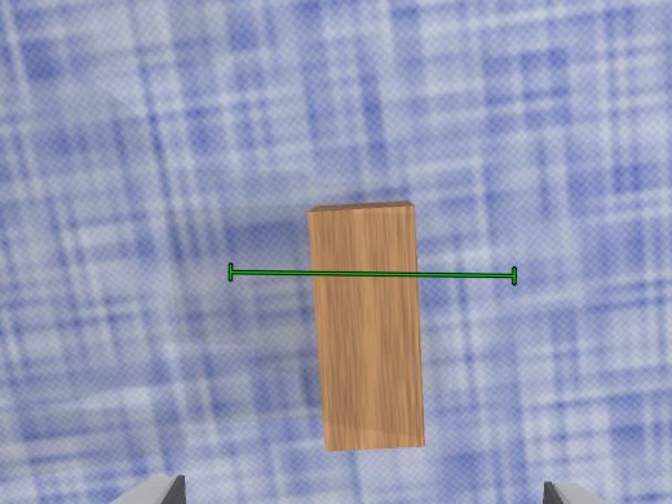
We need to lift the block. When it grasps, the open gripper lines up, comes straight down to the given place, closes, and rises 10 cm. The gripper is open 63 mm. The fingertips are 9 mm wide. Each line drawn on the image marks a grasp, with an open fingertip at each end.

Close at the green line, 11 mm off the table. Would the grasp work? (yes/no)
yes
